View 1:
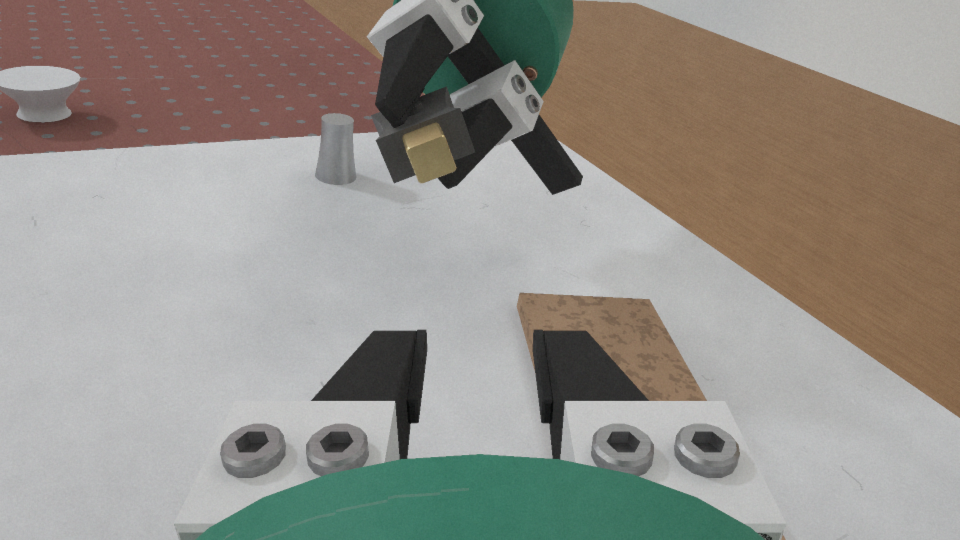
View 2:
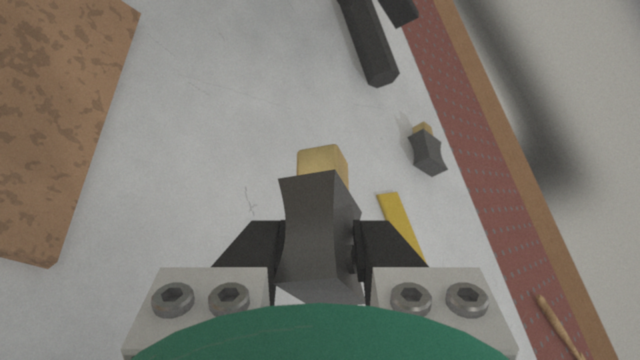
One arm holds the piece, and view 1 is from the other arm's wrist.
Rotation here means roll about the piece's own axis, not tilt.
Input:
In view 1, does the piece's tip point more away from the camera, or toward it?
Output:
Toward

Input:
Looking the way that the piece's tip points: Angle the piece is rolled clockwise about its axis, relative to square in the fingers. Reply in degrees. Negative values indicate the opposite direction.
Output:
-19

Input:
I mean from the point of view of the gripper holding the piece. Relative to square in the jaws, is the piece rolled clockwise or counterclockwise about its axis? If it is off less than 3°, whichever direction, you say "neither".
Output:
Counterclockwise
